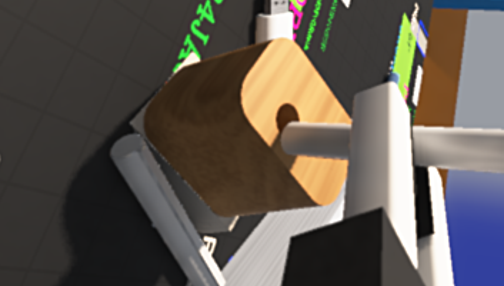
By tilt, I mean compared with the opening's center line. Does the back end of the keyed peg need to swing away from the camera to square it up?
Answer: Yes

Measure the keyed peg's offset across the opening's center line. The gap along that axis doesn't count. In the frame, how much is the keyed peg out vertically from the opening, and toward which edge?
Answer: 5 mm, toward the bottom edge

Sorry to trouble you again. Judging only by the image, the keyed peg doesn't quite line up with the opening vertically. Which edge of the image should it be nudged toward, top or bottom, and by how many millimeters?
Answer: Top, 5 mm

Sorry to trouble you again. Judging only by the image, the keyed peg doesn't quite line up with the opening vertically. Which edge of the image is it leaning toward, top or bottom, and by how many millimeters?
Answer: Bottom, 5 mm

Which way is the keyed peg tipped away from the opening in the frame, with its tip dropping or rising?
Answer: rising

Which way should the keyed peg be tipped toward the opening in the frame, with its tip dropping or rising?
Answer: dropping

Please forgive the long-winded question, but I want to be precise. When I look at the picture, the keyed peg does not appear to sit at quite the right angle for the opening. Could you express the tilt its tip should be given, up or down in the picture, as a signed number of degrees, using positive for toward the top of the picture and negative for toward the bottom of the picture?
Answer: -9°
